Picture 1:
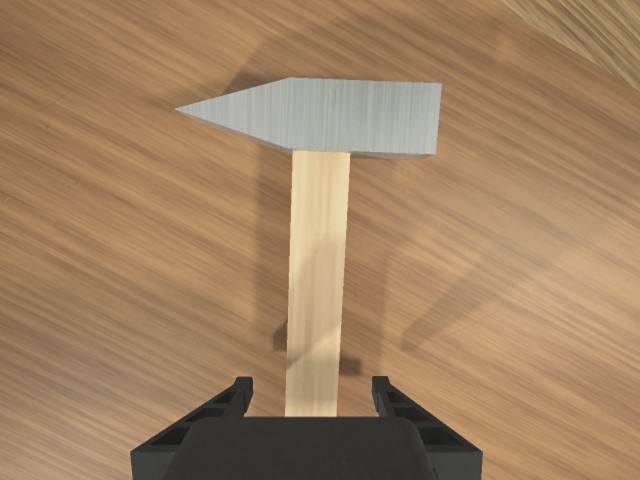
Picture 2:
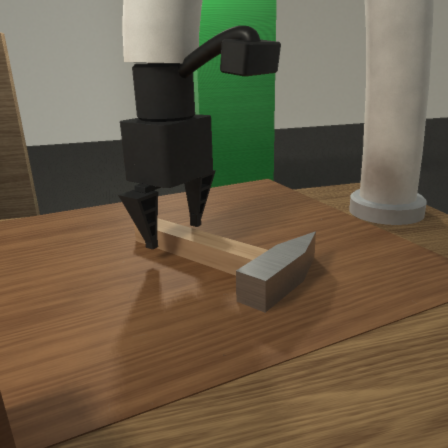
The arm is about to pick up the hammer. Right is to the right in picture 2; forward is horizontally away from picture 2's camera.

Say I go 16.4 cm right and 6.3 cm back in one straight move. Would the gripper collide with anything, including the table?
Yes
